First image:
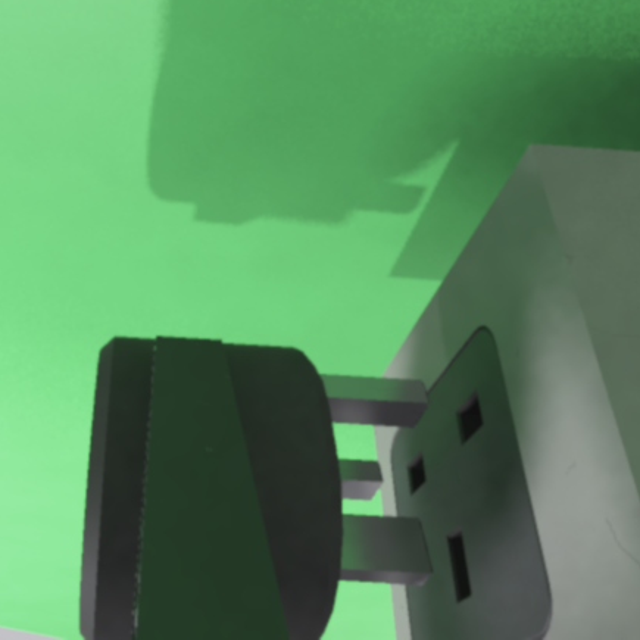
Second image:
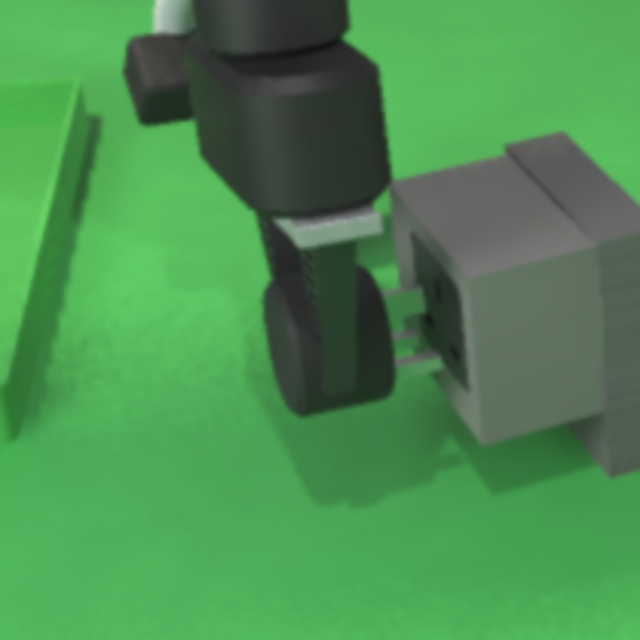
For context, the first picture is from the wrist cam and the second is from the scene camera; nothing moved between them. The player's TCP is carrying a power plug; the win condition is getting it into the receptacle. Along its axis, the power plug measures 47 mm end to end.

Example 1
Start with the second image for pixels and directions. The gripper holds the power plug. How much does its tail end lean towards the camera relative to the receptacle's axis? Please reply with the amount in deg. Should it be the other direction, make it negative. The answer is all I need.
0

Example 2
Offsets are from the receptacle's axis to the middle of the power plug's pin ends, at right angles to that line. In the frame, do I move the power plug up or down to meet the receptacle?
up

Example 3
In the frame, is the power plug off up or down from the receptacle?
down

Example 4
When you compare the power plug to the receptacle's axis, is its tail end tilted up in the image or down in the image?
Up

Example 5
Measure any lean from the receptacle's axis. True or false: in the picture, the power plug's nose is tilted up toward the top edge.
False

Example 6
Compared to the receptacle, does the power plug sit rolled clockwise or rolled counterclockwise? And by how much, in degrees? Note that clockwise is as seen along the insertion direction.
Counterclockwise, 10°

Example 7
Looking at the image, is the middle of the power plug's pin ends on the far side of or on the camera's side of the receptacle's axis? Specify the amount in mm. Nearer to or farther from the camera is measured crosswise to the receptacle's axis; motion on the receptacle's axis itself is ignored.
0 mm

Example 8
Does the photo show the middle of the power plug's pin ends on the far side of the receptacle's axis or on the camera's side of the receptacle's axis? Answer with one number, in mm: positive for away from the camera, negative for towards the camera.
0
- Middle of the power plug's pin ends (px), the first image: (411, 501)
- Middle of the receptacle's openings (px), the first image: (450, 510)
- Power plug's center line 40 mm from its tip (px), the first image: (138, 485)
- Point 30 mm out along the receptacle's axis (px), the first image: (242, 492)
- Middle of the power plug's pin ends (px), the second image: (425, 320)
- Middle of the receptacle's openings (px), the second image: (439, 311)
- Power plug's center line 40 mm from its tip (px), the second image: (301, 346)
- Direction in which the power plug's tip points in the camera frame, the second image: [0.92, -0.21, 0.34]
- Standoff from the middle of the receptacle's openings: 5 mm
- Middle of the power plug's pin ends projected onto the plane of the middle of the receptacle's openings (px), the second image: (441, 316)
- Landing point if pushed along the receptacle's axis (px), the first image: (446, 504)

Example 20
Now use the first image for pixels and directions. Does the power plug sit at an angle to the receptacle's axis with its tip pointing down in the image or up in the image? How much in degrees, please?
Up, 1°
